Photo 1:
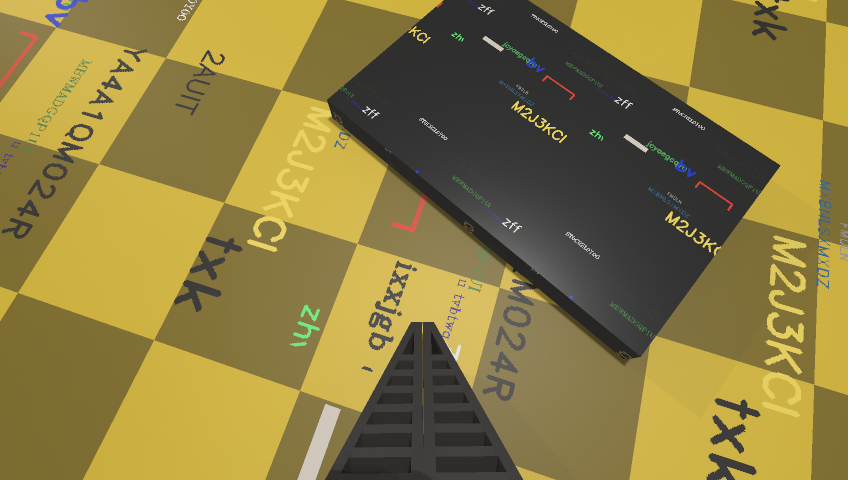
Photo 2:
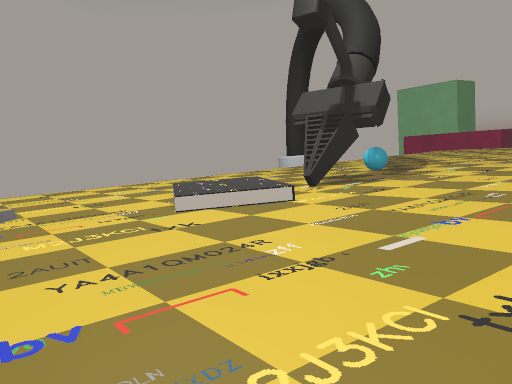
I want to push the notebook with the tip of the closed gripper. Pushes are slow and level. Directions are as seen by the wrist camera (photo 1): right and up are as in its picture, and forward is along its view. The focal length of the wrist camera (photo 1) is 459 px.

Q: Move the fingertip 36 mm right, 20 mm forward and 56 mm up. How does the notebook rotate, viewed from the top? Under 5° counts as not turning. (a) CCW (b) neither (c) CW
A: b

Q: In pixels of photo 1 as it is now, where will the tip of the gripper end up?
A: [519, 179]

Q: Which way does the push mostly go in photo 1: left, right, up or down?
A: up

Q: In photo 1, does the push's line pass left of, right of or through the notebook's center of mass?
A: Through it
